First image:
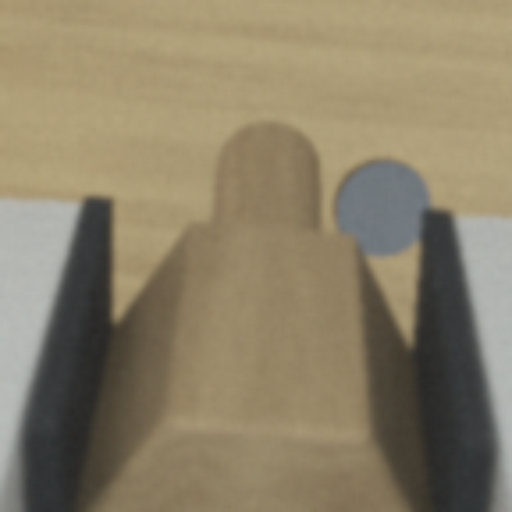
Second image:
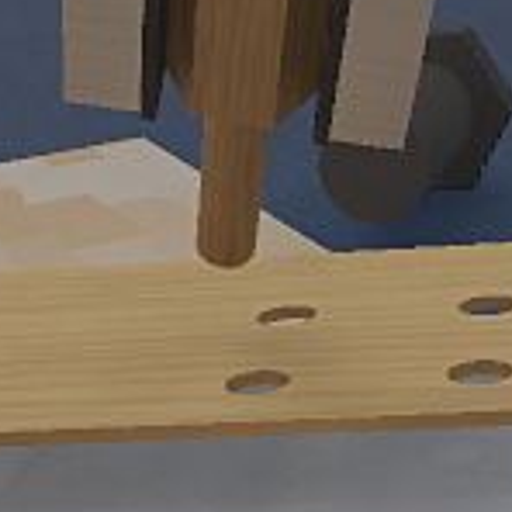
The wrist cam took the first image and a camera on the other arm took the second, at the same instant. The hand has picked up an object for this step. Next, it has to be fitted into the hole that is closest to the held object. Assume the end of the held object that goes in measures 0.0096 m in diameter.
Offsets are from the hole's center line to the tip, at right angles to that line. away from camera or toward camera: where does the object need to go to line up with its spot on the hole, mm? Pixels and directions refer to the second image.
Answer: toward camera, 2.4 mm

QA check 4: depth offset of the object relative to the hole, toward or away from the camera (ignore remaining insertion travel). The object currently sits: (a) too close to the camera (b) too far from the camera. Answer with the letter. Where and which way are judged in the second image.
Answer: b

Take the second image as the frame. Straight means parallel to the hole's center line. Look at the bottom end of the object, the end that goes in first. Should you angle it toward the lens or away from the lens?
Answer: toward

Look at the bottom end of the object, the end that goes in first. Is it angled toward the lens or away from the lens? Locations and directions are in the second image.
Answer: away

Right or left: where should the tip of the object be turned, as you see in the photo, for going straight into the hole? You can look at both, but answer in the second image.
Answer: right

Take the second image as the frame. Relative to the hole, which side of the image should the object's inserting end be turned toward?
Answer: Right
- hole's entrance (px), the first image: [381, 207]
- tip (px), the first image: [268, 169]
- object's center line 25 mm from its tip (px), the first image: [263, 287]
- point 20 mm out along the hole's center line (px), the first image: [342, 174]
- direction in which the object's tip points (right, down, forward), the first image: [0.02, -0.35, 0.94]
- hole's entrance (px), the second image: [286, 315]
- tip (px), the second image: [225, 245]
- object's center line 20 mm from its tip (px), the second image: [234, 154]
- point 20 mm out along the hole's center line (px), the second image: [273, 193]
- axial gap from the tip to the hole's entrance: 12.0 mm
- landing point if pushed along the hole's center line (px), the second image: [234, 316]
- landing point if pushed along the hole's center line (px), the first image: [296, 189]

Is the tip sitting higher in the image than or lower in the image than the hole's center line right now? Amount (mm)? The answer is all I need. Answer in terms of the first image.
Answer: 2.1 mm higher

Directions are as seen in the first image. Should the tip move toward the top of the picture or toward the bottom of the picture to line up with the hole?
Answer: down

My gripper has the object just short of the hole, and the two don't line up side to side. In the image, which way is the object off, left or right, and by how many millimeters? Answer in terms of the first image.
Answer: Left, 8.5 mm

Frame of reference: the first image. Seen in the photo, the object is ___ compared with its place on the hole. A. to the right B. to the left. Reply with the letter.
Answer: B

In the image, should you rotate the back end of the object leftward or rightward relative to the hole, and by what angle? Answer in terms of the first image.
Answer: Leftward, 10°

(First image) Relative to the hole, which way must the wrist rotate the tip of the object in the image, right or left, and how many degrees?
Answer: Right, 10 degrees
